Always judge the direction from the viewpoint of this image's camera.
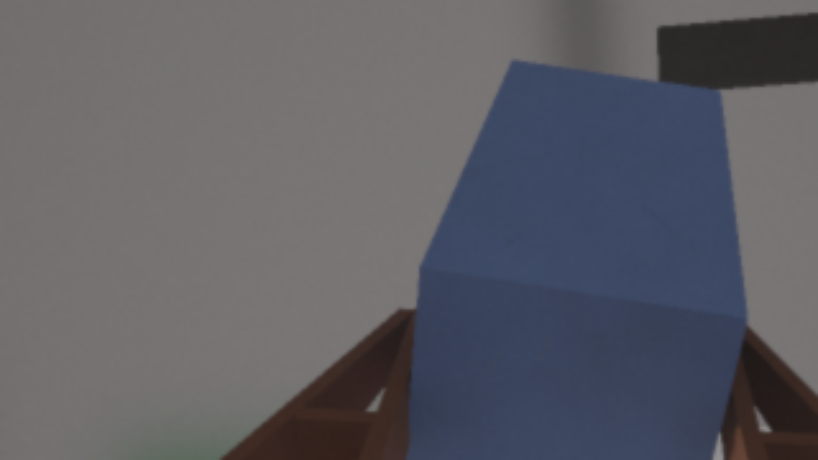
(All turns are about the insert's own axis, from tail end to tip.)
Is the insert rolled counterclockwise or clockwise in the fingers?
Clockwise
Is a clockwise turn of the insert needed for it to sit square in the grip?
No
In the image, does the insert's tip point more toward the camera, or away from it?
Away
